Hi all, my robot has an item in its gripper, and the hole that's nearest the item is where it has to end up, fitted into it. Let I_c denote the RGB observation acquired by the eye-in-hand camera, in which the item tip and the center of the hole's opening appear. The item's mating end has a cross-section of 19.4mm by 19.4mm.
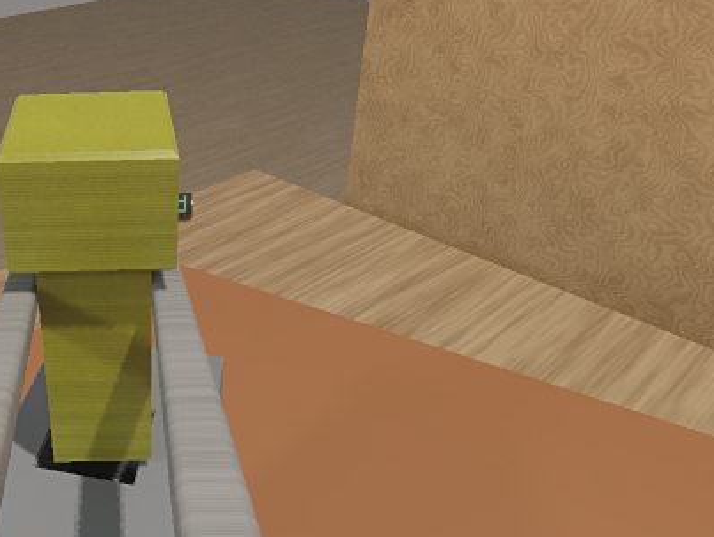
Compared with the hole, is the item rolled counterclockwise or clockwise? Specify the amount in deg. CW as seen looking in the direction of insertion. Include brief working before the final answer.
Across its lower end, its midline runs from (57, 424) to (148, 422)
Matched to the hole, that would run from (59, 415) to (148, 431)
So it's rolled about 14° counterclockwise
Final answer: counterclockwise, 14 degrees

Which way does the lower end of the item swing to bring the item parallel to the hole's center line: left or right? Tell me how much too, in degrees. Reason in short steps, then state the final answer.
Lower end at (103, 423)
50 mm back along its center line: (93, 220)
If it were straight, that would be at (90, 214)
The difference has a component of 2.7 px right
At about 5.61 px/mm, that's 2.7 / 5.61 = 0.5 mm
Its upper end leans asin(0.5 / 50) = 1° that way, so its lower end points left
Final answer: right, 1 degree

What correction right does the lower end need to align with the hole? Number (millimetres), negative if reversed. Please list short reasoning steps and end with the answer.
Lower end at (103, 423), hole at (96, 436)
Gap along the axis ≈ 3.0 mm
Pushed straight in, it lands at (103, 434)
Its miss has a component of 7.1 px right
Scale that way ≈ 4.68 px/mm
Offset = 7.1 / 4.68 = 1.5 mm
Final answer: -1.5

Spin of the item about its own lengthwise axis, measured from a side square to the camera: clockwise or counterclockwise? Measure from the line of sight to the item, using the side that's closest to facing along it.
clockwise

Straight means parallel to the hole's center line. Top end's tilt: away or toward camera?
toward

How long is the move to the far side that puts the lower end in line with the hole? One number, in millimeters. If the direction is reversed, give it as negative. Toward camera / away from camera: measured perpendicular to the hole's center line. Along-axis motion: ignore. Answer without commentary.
-0.5
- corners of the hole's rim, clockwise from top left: (65, 396), (153, 410), (133, 483), (34, 465)
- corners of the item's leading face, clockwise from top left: (60, 391), (146, 389), (151, 459), (54, 461)
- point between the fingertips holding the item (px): (96, 257)
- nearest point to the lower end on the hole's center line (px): (96, 425)
